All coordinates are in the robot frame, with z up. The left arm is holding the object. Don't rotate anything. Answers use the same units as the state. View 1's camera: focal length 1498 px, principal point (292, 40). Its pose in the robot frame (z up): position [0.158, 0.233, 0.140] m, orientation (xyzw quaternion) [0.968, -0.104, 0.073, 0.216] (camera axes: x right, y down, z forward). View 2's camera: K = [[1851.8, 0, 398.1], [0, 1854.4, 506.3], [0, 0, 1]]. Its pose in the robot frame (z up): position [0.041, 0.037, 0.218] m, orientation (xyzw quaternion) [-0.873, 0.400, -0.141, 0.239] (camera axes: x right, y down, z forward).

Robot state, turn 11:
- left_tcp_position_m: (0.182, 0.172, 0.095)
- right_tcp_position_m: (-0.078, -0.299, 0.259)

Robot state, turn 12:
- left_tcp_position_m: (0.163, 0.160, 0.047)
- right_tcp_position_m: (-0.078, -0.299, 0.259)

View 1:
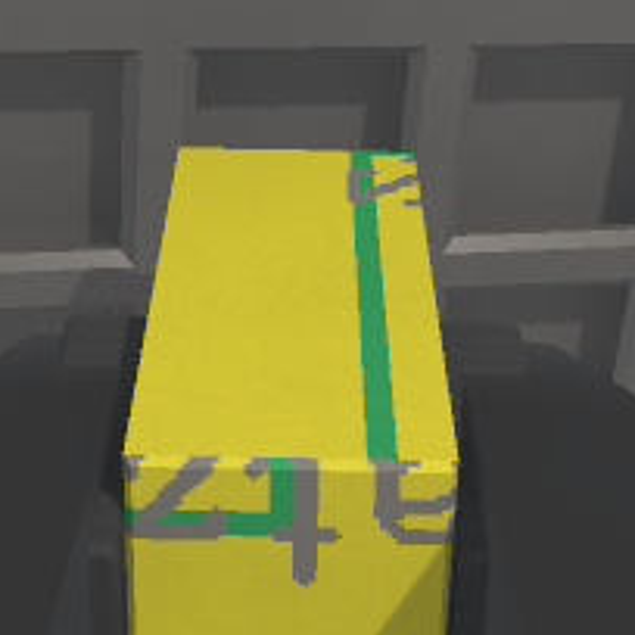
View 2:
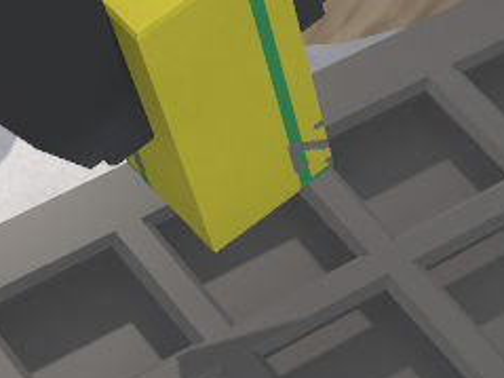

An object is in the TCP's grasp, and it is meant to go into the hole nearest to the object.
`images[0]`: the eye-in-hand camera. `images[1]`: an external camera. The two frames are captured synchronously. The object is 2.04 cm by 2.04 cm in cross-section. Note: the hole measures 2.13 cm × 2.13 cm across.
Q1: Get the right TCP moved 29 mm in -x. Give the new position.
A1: (-0.107, -0.299, 0.259)

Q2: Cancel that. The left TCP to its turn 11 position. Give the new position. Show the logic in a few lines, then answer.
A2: Now at (0.163, 0.160, 0.047)
Move by (0.019, 0.012, 0.048)
x: 0.163 + 0.019 = 0.182
y: 0.160 + 0.012 = 0.172
z: 0.047 + 0.048 = 0.095
=> (0.182, 0.172, 0.095)

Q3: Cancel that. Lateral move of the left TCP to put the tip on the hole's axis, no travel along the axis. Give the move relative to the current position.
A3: (0.004, -0.001, 0.000)
